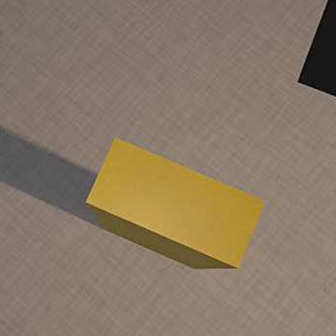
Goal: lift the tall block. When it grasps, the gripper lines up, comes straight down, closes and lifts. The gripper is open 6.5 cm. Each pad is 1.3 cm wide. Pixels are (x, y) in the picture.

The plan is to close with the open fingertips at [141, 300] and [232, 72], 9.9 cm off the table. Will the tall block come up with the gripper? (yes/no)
no
